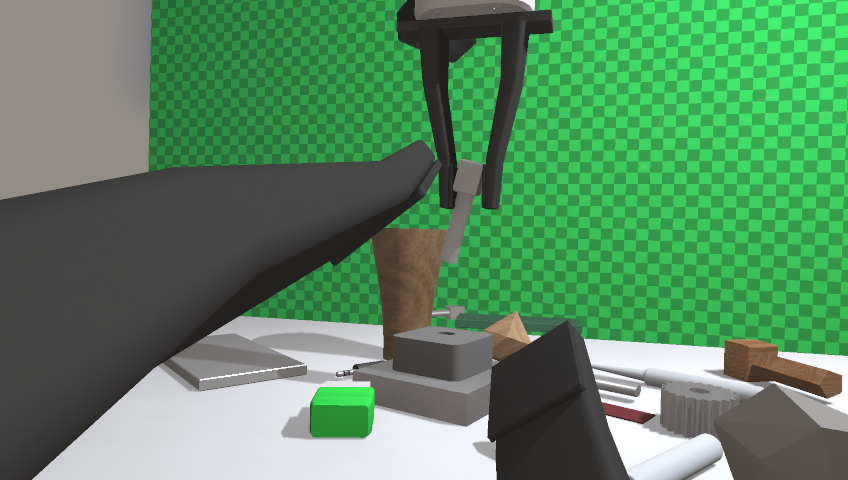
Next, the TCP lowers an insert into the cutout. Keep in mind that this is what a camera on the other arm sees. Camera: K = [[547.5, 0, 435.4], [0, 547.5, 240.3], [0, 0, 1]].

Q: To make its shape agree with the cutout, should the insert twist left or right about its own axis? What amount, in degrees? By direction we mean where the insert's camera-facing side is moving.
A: Can't tell exactly from this view: somewhere between 33° left and 5° left. A closer look or another angle would help.
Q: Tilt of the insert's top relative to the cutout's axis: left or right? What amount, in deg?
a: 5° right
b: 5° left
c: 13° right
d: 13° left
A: c
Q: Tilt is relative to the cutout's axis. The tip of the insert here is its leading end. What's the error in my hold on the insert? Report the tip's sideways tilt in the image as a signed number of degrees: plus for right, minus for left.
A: -13°
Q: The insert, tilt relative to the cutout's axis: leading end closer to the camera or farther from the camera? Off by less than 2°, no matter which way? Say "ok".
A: farther
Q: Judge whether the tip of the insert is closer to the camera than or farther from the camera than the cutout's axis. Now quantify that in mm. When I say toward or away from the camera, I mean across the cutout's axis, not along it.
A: Hard to tell from this view: probably between 9.0 mm closer and 6.0 mm farther. I'd look again from closer, or from another side.
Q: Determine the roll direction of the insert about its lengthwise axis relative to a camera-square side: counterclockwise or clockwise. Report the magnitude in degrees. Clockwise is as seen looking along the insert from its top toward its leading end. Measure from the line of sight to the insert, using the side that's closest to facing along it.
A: Unclear from this view: probably between 37° clockwise and 9° clockwise. I'd look again from closer, or from another side.
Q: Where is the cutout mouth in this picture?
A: (446, 333)
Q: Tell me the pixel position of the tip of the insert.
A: (447, 261)
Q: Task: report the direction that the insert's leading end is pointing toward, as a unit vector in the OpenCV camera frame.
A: [-0.25, 0.95, 0.16]
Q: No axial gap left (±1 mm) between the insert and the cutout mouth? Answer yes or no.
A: no
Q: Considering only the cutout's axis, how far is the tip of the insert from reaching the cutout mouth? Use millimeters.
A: 43.3 mm
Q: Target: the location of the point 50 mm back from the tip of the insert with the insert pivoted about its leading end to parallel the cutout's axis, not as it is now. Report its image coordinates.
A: (449, 178)
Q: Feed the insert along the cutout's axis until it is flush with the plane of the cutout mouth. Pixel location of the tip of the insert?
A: (445, 333)
